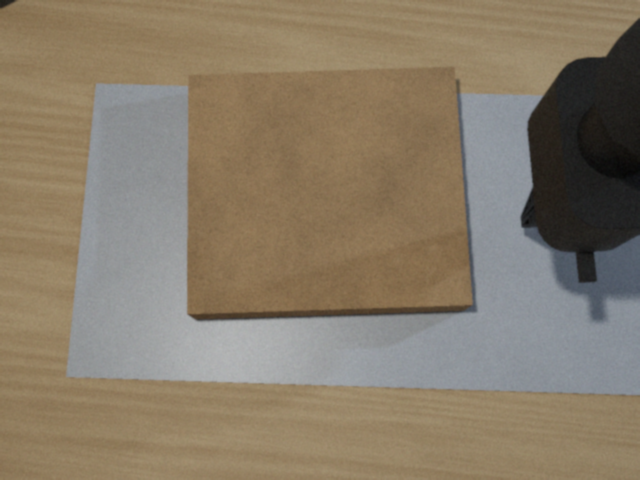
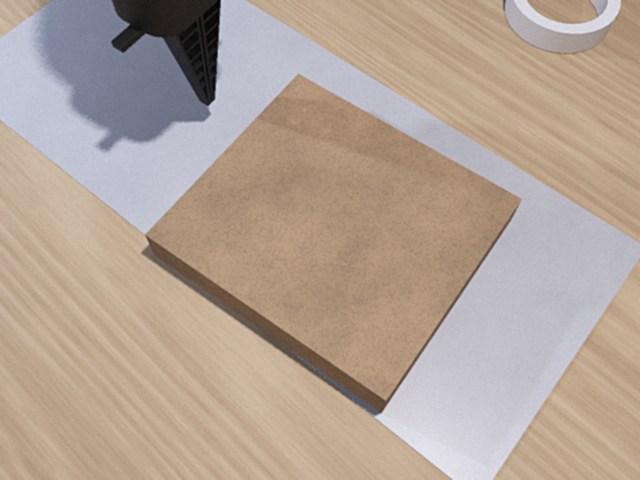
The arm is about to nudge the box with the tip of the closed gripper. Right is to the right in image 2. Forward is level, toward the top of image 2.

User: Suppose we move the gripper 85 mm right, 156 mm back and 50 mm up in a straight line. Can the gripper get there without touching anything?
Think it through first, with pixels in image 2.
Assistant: Path of the gripper's tip: (207, 100) to (310, 240)
Height above the table: 26 mm to 77 mm
Nothing is in the way.
Answer: Yes
